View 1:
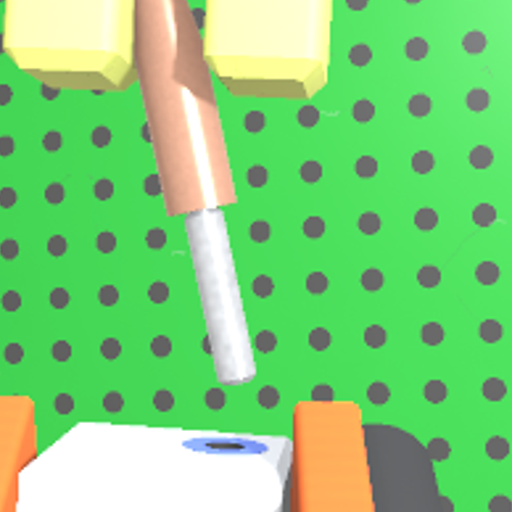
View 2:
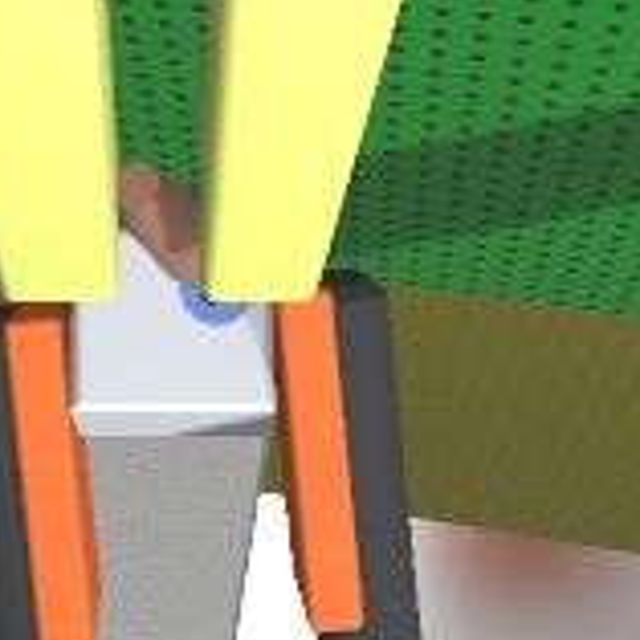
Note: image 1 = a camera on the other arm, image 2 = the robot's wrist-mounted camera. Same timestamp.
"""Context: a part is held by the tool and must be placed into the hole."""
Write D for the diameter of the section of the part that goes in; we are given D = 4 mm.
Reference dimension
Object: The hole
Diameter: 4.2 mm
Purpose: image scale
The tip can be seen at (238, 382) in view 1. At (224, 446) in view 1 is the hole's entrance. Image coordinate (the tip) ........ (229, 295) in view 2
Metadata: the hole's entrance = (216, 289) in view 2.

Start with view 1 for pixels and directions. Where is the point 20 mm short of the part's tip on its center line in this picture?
(198, 190)

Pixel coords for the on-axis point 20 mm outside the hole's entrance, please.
(234, 254)

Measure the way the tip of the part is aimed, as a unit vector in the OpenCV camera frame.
[0.20, 0.98, 0.04]

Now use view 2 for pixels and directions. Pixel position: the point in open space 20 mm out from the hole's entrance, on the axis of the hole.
(222, 244)

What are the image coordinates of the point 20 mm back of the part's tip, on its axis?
(189, 248)

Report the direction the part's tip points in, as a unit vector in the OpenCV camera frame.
[0.26, 0.31, 0.92]

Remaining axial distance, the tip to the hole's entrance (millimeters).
7.2 mm

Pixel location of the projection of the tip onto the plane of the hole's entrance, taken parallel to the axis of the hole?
(226, 309)

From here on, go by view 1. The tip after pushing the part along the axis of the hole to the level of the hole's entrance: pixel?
(234, 451)

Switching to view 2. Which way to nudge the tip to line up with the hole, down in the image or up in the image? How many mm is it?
2.5 mm up

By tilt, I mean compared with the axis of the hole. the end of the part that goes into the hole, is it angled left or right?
right

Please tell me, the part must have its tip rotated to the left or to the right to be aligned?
To the left.

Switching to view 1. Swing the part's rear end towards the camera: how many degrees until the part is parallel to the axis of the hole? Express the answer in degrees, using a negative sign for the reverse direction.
2.0
